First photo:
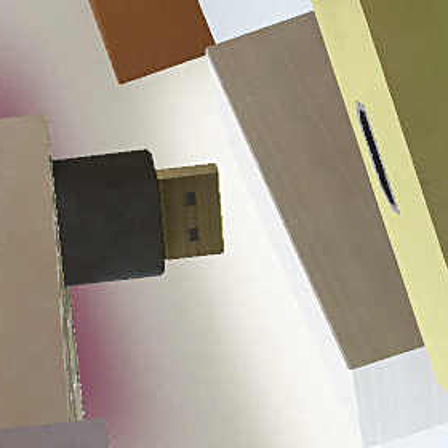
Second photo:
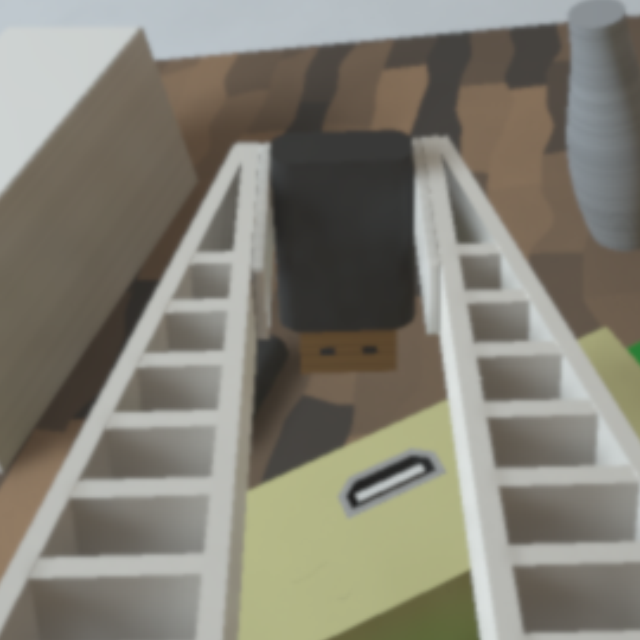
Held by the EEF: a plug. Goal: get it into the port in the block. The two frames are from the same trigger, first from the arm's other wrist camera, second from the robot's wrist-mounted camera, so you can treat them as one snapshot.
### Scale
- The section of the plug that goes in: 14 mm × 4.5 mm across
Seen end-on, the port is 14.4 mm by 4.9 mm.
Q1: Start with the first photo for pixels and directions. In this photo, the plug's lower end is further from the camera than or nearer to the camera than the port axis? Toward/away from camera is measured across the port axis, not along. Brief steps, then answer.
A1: The first photo: tip at [219, 205], port at [375, 156]
The second photo: tip at [349, 363], port at [388, 479]
Let g be the gap along the axis, d the offset away from the first photo's camera, and s the offset downward in the first photo
s ≈ -0.5 mm
In the first photo it looks 23.1 mm out along the axis: 0.98 g + 0.19 d = 23.1
In the second photo it looks 17.1 mm out along the axis: 0.66 g + 0.69 d - 0.31 s = 17.1
Solving: g = 23.1 mm, d = 2.5 mm
=> further

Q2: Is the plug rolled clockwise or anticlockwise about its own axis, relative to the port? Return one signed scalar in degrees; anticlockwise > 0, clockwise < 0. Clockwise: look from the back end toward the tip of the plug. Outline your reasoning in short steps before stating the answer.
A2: Across its tip, its midline runs from [216, 164] to [222, 244]
Matched to the port, that would run from [214, 158] to [224, 251]
So it's rolled about 19° clockwise
=> -19

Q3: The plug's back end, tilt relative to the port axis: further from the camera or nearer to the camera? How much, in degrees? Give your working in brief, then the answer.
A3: If it were straight, the plug would be seen about 87° from end-on
It's seen about 84° from end-on
Its back end leans 87 - 84 = 3° nearer to the camera, so its tip points further from the camera
=> nearer, 3 degrees

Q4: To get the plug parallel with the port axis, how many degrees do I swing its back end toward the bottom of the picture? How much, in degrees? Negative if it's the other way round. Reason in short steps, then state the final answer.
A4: Tip at [219, 205]
20 mm back along its center line: [83, 221]
If it were straight, that would be at [90, 248]
The difference has a component of 28.3 px toward the top of the picture
At about 6.86 px/mm, that's 28.3 / 6.86 = 4.1 mm
Its back end leans asin(4.1 / 20) = 12° that way, so its tip points toward the bottom of the picture
=> +12
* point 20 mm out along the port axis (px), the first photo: [241, 201]
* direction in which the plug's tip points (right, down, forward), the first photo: [0.99, -0.12, -0.06]
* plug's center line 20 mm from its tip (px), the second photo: [344, 252]
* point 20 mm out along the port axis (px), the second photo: [360, 388]
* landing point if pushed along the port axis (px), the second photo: [381, 468]
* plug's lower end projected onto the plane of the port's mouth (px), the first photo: [371, 154]
